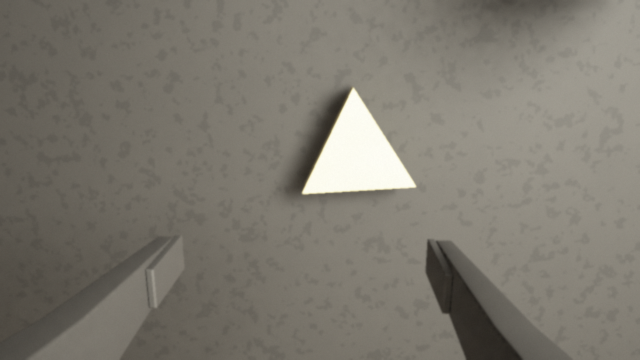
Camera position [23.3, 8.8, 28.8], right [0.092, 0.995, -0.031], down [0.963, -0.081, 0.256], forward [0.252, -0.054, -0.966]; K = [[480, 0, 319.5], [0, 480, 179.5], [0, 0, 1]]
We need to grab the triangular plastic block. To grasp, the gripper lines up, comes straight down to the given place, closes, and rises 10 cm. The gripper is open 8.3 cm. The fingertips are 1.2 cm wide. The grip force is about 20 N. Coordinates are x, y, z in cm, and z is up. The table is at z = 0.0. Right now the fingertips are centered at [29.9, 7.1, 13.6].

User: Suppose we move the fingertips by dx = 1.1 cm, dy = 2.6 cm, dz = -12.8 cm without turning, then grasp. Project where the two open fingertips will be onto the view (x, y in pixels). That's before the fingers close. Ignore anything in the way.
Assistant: [293, 180] and [431, 181]

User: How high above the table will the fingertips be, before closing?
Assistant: 0.8 cm

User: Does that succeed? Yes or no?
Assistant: Yes

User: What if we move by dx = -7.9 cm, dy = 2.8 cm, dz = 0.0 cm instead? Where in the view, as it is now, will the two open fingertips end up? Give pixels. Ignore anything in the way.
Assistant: [232, 2] and [512, 2]

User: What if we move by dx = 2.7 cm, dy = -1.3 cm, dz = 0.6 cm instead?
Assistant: [155, 333] and [395, 338]
